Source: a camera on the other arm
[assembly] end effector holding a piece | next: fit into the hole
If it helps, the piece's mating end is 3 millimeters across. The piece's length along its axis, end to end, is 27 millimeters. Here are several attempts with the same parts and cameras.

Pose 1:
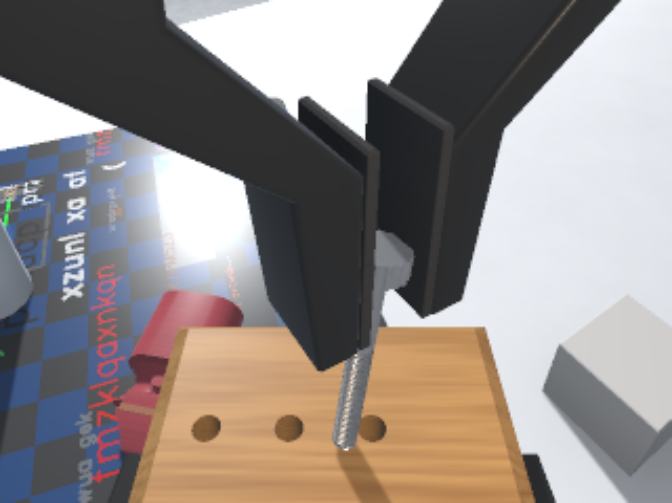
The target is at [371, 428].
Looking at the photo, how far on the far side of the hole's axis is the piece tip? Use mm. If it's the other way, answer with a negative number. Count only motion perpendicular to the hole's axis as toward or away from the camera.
-2.3
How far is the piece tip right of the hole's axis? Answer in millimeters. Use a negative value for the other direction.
-3.3
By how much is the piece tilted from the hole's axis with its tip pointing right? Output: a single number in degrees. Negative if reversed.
-7

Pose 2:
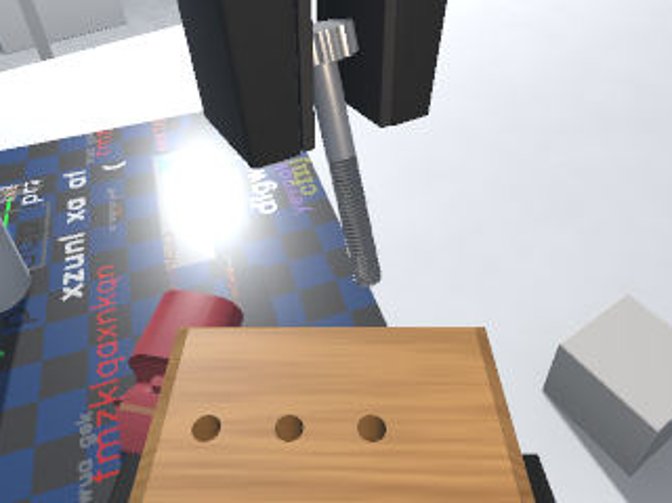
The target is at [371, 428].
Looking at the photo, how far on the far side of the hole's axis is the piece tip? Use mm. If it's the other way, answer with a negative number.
2.0
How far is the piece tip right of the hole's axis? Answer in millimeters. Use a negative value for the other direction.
-1.3
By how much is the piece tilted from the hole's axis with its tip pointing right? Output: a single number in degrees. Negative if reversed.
13

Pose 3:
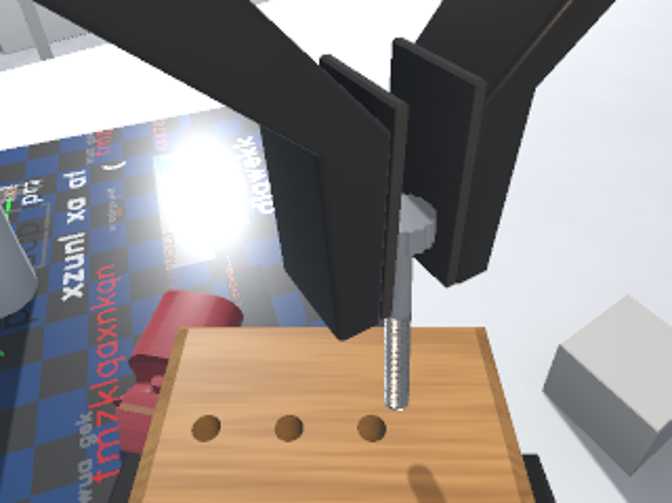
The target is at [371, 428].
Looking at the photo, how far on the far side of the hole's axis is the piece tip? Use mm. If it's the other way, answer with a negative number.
0.8
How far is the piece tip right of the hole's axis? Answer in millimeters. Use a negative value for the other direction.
2.7
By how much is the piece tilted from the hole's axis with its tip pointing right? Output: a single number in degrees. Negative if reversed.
3

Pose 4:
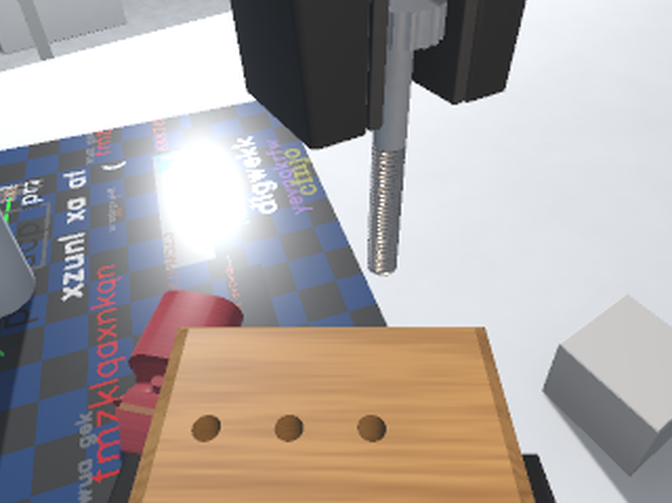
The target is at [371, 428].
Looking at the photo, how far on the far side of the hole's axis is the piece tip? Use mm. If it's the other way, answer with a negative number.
0.0
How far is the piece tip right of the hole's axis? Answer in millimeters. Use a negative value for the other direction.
0.0
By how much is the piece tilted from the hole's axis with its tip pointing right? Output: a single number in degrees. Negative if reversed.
0

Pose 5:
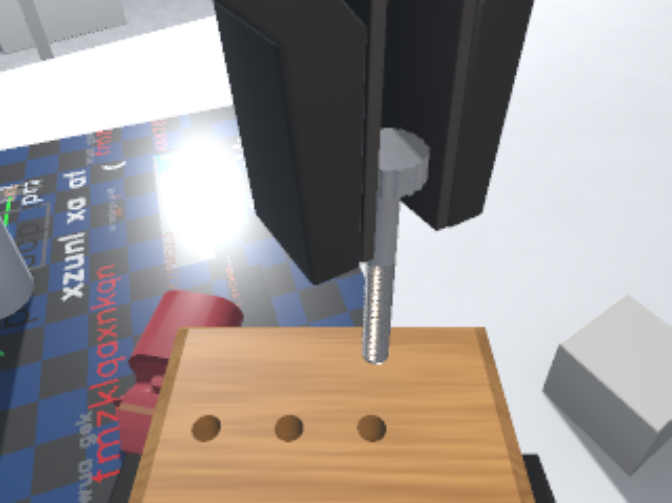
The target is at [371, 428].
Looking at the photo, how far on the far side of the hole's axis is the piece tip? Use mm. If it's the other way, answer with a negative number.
0.0
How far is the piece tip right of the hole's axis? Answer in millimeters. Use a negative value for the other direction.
-0.1
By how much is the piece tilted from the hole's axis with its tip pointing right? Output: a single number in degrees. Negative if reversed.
0

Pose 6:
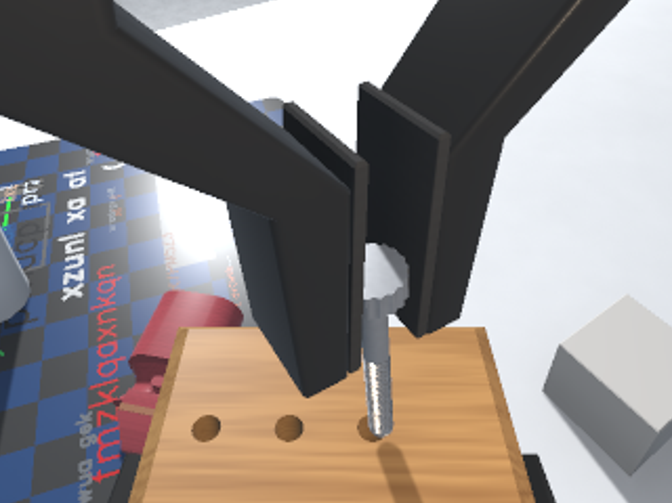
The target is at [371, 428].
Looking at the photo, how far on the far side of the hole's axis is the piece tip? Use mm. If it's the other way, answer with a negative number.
-0.7
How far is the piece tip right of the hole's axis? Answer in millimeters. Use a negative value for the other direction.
1.1
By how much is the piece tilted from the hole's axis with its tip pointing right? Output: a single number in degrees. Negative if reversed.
5

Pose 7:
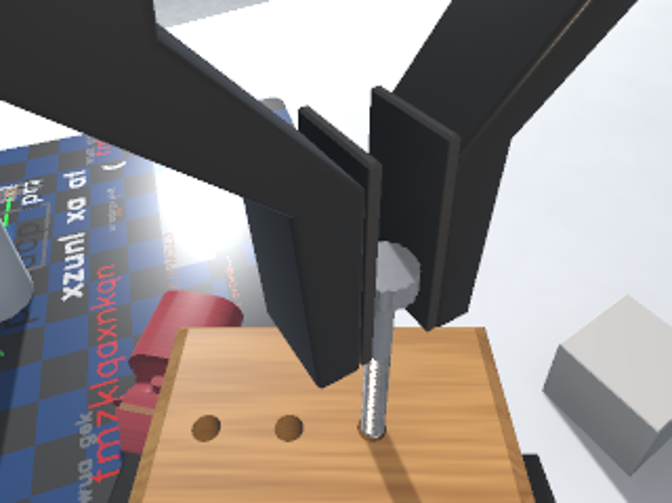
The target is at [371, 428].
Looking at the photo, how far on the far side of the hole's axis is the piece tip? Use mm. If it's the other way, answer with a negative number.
0.1
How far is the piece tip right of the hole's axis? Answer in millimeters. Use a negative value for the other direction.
0.1
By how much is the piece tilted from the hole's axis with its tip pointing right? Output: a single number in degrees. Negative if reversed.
0
